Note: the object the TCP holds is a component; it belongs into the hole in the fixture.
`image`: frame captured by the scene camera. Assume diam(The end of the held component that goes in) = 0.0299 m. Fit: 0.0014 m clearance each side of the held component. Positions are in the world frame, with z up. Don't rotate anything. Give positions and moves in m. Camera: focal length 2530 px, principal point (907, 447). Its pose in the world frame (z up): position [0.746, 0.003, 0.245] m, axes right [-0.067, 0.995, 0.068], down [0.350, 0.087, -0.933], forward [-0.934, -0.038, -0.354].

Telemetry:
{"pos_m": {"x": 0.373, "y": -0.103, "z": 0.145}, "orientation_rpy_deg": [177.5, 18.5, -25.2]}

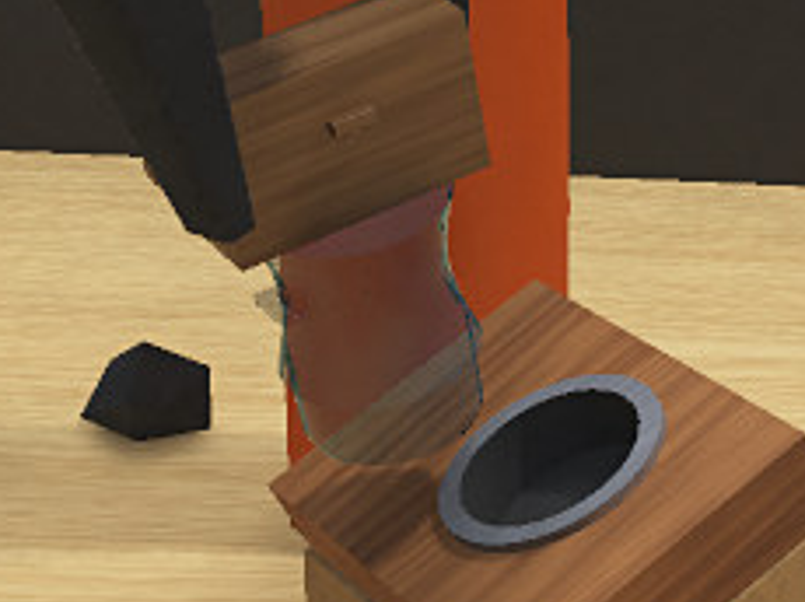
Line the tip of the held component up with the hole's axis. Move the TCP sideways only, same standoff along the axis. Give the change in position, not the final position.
{"x": 0.007, "y": 0.022, "z": 0.007}
